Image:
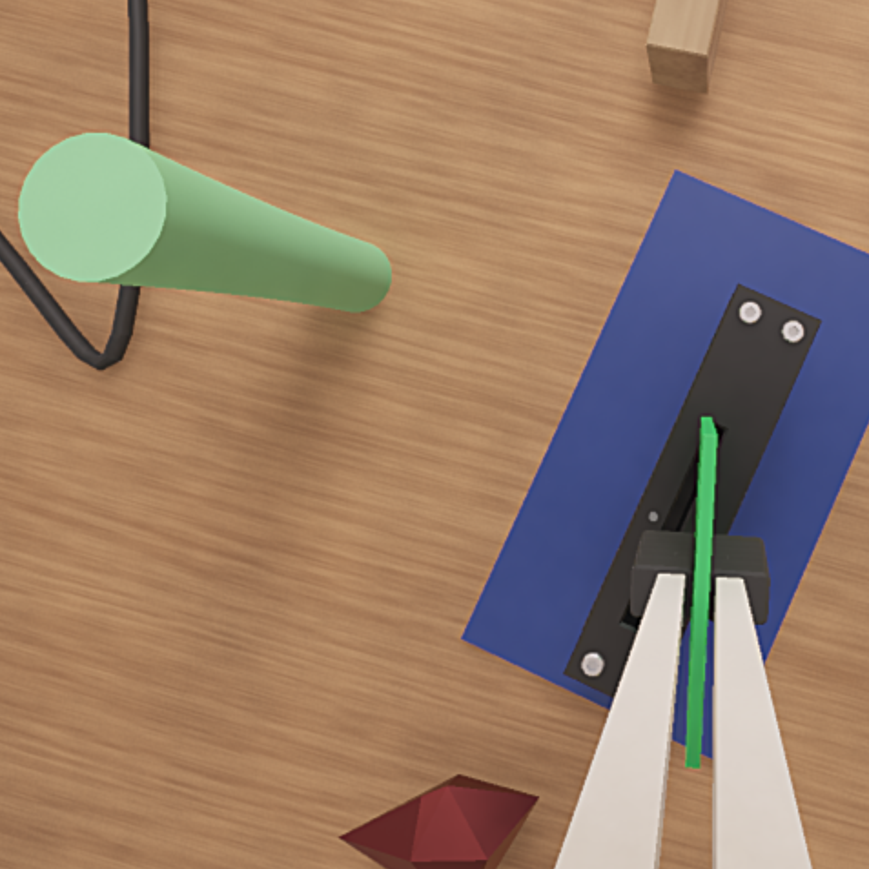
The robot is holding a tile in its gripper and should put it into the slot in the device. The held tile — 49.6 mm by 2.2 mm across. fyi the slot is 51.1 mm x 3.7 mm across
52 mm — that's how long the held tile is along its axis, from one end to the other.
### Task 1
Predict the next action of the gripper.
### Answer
Twist the tile 21.1° clockwise, as seen from its back end. Shift the tile 6.3 mm left and 1.0 mm down in the image. Then push it straight in.
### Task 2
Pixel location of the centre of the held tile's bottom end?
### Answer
[700, 524]
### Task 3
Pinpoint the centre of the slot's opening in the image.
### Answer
[673, 526]
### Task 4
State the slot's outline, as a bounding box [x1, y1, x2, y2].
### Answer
[621, 423, 725, 630]
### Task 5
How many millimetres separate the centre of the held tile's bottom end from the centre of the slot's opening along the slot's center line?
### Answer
Unclear from nearly end-on: probably 0 to 13 mm. A look from the side would help.
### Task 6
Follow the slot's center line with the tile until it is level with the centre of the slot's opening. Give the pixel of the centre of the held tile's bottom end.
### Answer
[700, 521]
